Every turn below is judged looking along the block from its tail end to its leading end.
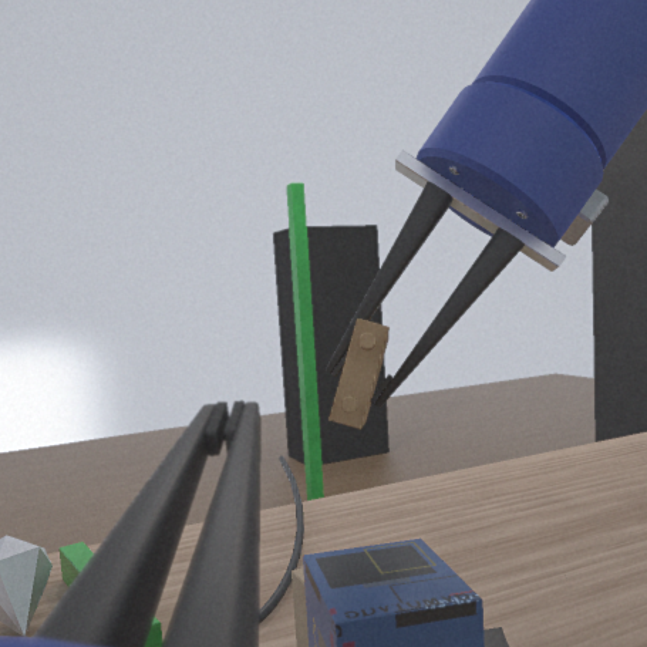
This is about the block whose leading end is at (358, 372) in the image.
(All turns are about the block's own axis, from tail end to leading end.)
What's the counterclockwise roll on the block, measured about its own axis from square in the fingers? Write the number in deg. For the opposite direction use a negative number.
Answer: -19
